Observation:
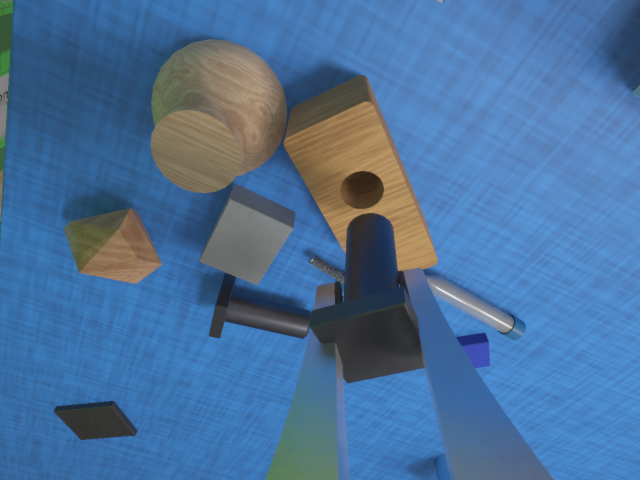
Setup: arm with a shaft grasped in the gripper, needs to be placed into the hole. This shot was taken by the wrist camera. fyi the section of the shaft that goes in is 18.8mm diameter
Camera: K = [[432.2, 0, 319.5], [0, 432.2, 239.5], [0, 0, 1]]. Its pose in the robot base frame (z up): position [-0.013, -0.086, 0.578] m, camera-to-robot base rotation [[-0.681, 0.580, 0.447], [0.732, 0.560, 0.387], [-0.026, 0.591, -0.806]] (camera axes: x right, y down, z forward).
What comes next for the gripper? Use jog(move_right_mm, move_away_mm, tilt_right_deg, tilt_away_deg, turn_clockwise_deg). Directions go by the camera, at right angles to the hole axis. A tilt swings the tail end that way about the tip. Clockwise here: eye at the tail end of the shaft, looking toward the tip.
jog(-1.5, -3.8, 3, 0, 0)

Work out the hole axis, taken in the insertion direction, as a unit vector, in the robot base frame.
[0.00, 0.00, -1.00]

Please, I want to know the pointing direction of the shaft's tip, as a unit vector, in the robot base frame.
[-0.04, 0.03, -1.00]

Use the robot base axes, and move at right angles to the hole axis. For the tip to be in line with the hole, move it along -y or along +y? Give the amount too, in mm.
-y, 4 mm

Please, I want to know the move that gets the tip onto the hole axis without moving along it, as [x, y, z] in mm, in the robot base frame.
[-1.2, -3.9, 0.0]

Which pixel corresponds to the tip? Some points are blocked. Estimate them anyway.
(369, 229)

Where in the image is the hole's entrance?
(362, 190)

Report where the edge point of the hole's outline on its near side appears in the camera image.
(359, 171)

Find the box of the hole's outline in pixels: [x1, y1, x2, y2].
[340, 170, 384, 209]

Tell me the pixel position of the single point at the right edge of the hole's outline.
(383, 187)

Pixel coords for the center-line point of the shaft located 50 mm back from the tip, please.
(372, 322)

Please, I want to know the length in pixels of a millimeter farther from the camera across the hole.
1.9

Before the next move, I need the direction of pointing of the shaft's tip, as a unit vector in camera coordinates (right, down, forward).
[0.07, -0.60, 0.80]

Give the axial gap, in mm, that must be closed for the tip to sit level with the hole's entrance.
26 mm

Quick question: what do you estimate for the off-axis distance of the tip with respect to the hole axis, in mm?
4 mm
